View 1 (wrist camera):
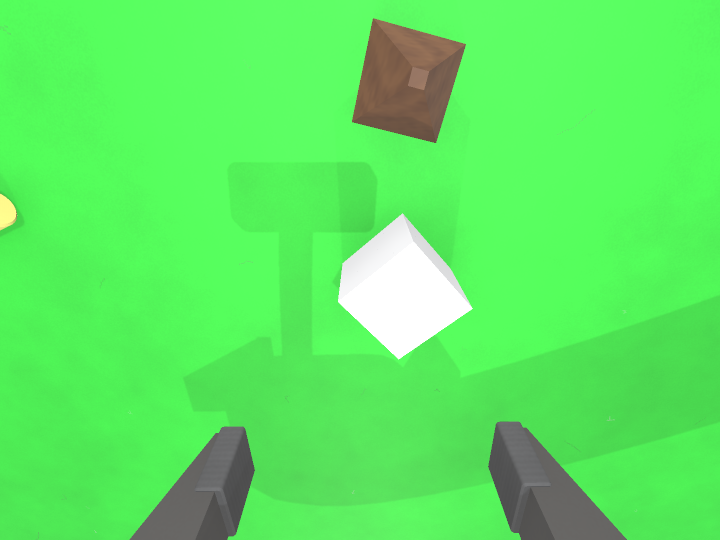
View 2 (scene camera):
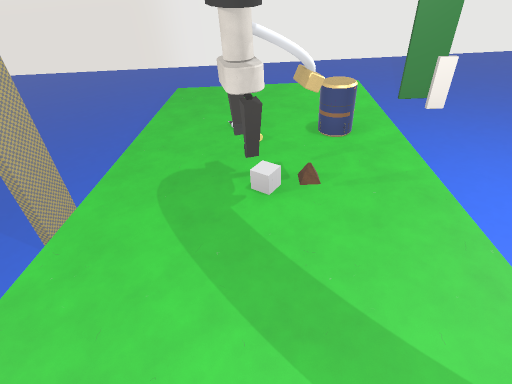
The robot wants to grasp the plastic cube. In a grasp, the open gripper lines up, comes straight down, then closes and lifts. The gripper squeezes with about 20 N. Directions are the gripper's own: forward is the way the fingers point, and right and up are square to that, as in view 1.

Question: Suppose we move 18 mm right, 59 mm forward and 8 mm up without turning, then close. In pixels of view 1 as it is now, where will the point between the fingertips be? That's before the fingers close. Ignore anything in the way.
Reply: [405, 320]

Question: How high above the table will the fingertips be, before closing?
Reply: 18 mm

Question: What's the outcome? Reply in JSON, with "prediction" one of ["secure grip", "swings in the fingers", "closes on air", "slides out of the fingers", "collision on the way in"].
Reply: {"prediction": "slides out of the fingers"}

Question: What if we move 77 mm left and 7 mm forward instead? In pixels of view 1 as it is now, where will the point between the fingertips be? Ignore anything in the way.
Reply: [139, 432]

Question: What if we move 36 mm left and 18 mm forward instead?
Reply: [270, 405]
